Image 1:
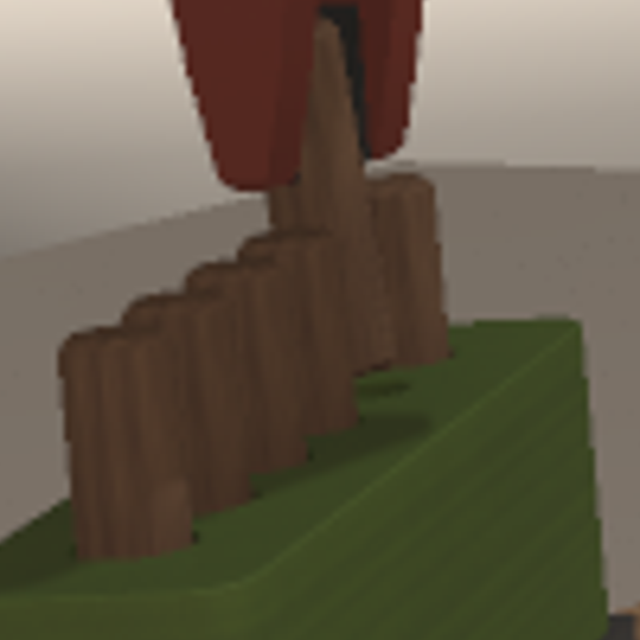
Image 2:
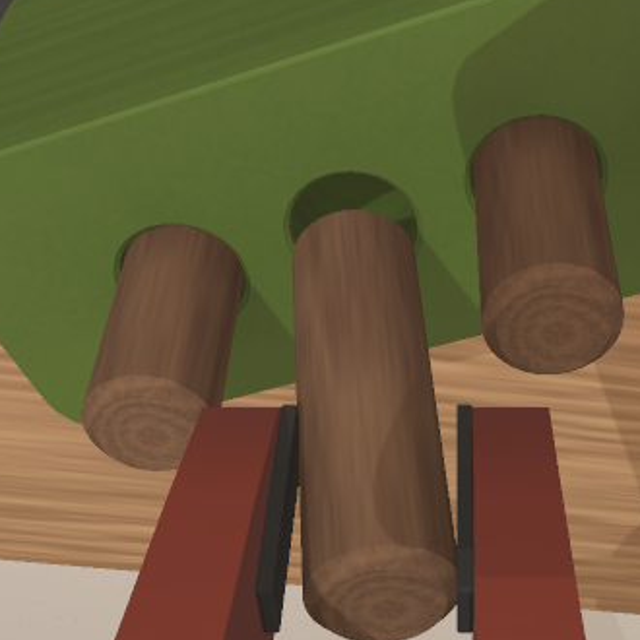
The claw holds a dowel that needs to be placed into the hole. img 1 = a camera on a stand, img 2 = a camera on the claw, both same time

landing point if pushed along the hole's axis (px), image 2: [354, 238]
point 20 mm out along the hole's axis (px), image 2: [343, 368]
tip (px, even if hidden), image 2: [353, 252]
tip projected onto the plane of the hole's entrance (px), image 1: [350, 390]

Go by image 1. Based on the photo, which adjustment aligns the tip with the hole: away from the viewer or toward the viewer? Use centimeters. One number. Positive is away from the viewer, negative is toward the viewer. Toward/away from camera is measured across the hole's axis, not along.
0.0
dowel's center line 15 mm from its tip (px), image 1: [326, 248]

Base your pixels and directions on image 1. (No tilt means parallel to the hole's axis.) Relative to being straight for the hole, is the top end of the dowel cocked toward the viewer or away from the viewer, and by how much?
Toward the viewer, 3°

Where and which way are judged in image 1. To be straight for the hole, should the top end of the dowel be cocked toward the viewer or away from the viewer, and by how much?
Away from the viewer, 3°
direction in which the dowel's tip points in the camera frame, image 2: [-0.11, -0.74, 0.66]
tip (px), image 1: [348, 370]
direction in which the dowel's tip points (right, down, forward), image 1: [0.15, 0.98, 0.15]
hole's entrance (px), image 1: [355, 390]
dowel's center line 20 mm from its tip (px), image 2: [365, 398]
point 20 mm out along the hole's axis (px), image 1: [339, 223]

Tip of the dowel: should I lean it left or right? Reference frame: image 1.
Left.

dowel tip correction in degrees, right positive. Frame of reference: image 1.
-5
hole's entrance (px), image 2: [353, 231]

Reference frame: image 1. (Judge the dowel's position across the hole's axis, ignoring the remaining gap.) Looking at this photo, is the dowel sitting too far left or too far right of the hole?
It's sitting too far left.

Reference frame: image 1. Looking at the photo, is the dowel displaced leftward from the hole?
Yes

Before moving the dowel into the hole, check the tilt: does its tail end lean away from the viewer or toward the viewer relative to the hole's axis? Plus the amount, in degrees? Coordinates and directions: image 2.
1° away
